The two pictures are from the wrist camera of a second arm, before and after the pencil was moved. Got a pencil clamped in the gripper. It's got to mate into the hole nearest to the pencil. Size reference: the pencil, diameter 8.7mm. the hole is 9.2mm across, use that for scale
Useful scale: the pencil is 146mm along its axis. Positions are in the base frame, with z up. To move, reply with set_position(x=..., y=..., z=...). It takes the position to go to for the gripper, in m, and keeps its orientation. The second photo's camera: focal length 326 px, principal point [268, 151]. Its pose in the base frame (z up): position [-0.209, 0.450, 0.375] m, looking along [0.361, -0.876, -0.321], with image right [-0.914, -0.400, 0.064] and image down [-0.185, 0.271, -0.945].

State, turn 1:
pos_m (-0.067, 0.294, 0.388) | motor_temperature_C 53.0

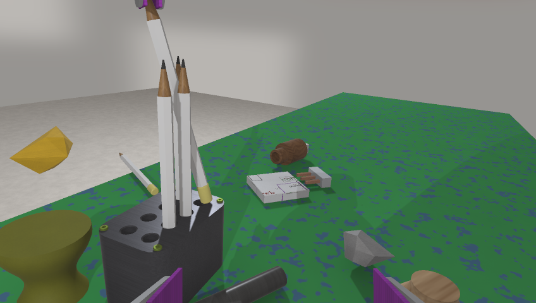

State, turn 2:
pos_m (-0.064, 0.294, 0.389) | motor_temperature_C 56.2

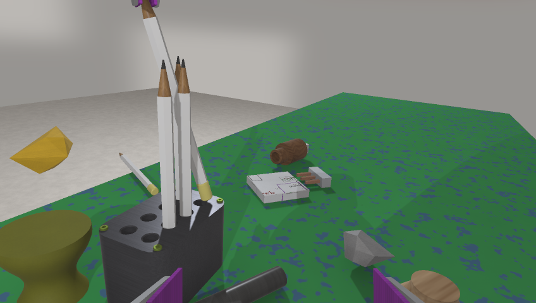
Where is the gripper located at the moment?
(-0.064, 0.294, 0.389)

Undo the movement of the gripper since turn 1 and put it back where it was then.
set_position(x=-0.067, y=0.294, z=0.388)
